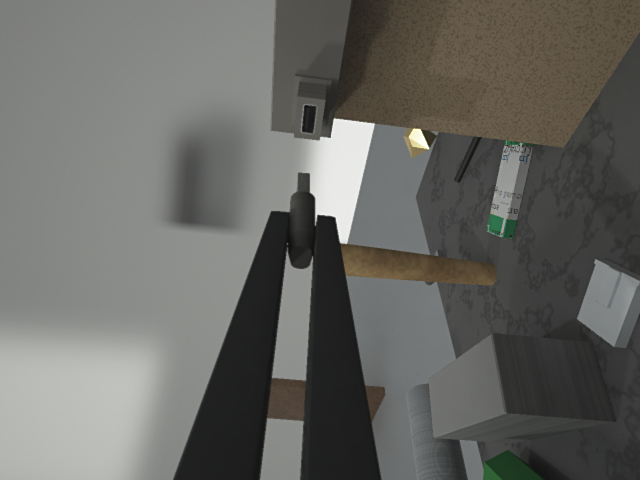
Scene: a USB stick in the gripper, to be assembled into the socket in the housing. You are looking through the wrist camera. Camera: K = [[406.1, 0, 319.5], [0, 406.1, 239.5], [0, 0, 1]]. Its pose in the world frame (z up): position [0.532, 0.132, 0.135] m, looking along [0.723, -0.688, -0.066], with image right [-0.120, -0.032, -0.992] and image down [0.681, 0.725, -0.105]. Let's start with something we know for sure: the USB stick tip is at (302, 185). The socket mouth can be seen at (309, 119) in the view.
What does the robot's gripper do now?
Swing the USB stick's rear end 3° left, pivoting on its leading end. Shift the USB stick 1.02 cm to the near side. Then slide it straight in.
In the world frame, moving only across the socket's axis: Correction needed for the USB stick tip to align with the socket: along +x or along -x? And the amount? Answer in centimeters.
-x, 1.02 cm
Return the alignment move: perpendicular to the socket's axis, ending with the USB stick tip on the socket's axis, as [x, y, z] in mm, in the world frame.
[-10.2, 0.0, 0.2]
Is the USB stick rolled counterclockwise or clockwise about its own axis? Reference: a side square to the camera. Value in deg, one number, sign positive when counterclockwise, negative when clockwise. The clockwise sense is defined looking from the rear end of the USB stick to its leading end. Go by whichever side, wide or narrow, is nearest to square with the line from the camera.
-2
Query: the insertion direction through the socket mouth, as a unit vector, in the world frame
[0.00, -1.00, 0.00]
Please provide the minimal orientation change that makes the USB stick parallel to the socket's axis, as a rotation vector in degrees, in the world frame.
[3, 0, 0]
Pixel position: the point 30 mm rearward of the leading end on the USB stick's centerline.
(301, 243)
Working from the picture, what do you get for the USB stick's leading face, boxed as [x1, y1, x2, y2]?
[296, 172, 310, 197]
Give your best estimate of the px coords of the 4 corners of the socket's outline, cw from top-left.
(304, 104), (316, 106), (313, 133), (301, 132)
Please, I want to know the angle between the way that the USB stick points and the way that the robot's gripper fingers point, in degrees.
3°
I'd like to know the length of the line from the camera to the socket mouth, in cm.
17.4 cm
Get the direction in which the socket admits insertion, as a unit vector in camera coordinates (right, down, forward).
[0.03, -0.73, 0.69]
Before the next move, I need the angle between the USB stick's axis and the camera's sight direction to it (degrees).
39°
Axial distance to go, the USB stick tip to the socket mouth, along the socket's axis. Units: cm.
3.01 cm
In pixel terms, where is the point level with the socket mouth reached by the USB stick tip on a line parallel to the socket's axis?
(307, 140)
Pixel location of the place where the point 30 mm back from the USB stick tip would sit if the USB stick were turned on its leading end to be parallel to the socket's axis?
(297, 243)
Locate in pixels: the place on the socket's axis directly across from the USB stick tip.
(304, 163)
